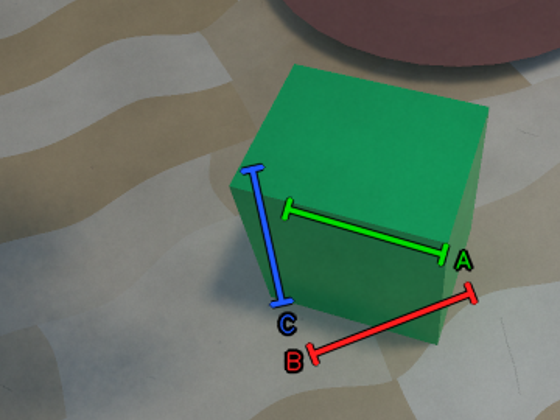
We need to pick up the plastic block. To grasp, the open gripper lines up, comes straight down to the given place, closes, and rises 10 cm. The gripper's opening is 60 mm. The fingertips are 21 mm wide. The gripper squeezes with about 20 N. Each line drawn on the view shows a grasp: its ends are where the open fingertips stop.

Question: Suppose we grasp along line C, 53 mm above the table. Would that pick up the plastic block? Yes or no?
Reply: No
